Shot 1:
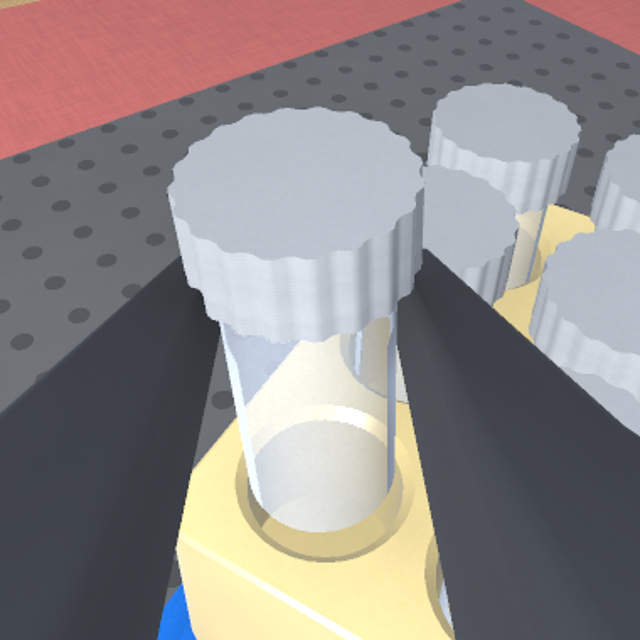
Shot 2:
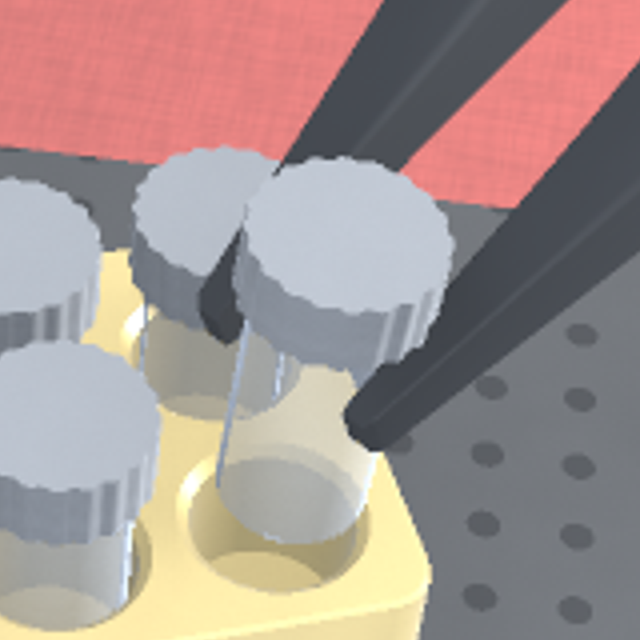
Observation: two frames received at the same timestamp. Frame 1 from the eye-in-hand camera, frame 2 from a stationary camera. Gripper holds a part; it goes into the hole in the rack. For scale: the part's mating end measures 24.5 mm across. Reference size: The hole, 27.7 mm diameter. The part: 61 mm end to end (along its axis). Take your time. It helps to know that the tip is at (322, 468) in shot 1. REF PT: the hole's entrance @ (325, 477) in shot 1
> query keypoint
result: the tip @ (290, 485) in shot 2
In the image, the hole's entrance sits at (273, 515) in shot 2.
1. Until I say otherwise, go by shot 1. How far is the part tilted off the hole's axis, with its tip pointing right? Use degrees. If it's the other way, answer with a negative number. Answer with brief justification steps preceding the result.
Tip at (322, 468)
50 mm back along its center line: (302, 245)
If it were straight, that would be at (327, 244)
The difference has a component of 24.6 px left
At about 7.76 px/mm, that's 24.6 / 7.76 = 3.2 mm
Its rear end leans asin(3.2 / 50) = 4° that way, so its tip points right
Answer: 4
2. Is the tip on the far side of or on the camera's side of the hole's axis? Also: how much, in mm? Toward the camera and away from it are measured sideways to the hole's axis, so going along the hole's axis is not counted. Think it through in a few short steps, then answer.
Shot 1: tip at (322, 468), hole at (325, 477)
Shot 2: tip at (290, 485), hole at (273, 515)
Let g be the gap along the axis, d the offset away from shot 1's camera, and s the offset to the right in shot 1
s ≈ -0.6 mm
In shot 1 it looks 1.4 mm out along the axis: 0.55 g + 0.84 d = 1.4
In shot 2 it looks 5.2 mm out along the axis: 0.63 g - 0.61 d + 0.48 s = 5.2
Solving: g = 6.3 mm, d = -2.5 mm
Answer: 2.5 mm to the camera's side
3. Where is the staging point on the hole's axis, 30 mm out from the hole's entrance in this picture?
(328, 364)
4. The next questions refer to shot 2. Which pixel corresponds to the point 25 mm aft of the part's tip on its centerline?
(312, 389)
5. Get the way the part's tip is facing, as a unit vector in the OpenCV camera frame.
[-0.05, 0.66, 0.75]
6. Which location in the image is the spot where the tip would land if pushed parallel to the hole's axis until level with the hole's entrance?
(286, 510)
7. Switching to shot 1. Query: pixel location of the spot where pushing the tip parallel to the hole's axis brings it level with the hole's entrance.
(321, 489)
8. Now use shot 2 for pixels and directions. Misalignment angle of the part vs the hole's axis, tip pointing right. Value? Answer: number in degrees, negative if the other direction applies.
-3
